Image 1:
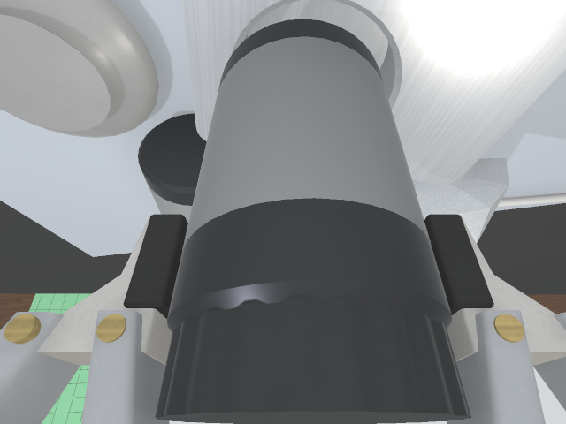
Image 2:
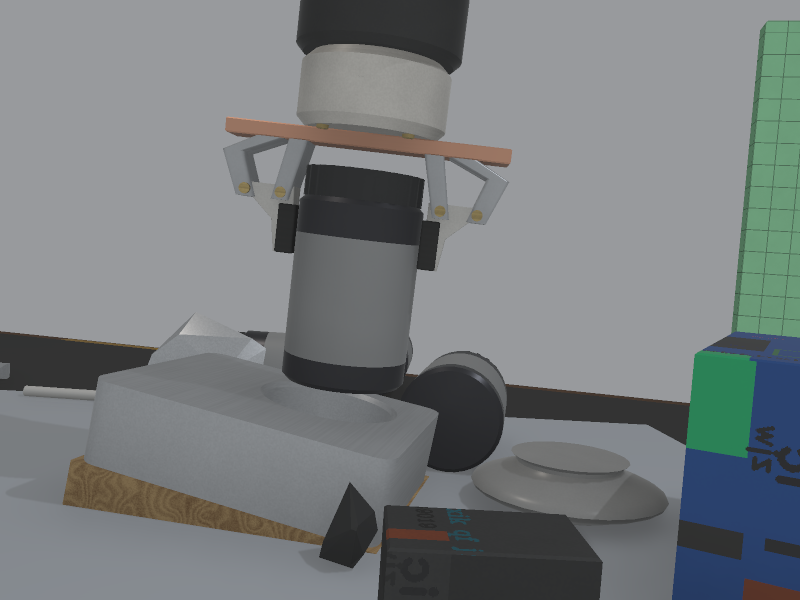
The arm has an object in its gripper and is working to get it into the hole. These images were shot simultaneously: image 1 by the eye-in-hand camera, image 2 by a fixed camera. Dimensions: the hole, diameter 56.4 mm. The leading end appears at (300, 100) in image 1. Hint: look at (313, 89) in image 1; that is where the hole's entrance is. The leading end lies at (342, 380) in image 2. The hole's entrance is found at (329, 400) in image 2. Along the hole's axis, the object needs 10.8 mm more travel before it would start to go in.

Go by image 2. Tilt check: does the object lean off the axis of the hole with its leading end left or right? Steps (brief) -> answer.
Leading end at (342, 380)
50 mm back along its center line: (355, 264)
If it were straight, that would be at (366, 266)
The difference has a component of 10.9 px left
At about 2.37 px/mm, that's 10.9 / 2.37 = 4.6 mm
Its tail end leans asin(4.6 / 50) = 5° that way, so its leading end points right
Answer: right

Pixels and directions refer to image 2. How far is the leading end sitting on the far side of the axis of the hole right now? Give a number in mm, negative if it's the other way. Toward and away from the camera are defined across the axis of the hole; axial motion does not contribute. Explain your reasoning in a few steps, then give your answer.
Image 2: leading end at (342, 380), hole at (329, 400)
Image 1: leading end at (300, 100), hole at (313, 89)
Let g be the gap along the axis, d the offset away from image 2's camera, and s the offset to the right in image 2
s ≈ 3.6 mm
In image 2 it looks 9.7 mm out along the axis: 0.97 g + 0.23 d = 9.7
In image 1 it looks 3.7 mm out along the axis: 0.57 g + 0.82 d + 0.1 s = 3.7
Solving: g = 10.8 mm, d = -3.4 mm
Answer: -3.4

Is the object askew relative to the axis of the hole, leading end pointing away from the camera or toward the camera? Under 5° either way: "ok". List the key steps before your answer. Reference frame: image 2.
If it were straight, the object would be seen about 79° from end-on
It's seen about 78° from end-on
Its tail end leans 79 - 78 = 1° toward the camera, so its leading end points away from the camera
Answer: ok

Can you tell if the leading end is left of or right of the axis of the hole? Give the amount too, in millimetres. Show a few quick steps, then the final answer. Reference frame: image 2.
Leading end at (342, 380), hole at (329, 400)
Gap along the axis ≈ 10.8 mm
Pushed straight in, it lands at (337, 404)
Its miss has a component of 8.3 px right
Scale that way ≈ 2.32 px/mm
Offset = 8.3 / 2.32 = 3.6 mm
Answer: right, 3.6 mm
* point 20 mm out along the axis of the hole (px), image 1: (310, 127)
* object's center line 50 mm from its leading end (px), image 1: (304, 228)
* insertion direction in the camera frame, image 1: [0.09, -0.82, 0.56]
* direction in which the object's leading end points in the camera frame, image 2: [-0.12, 0.99, 0.10]
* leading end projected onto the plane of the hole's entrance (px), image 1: (302, 81)
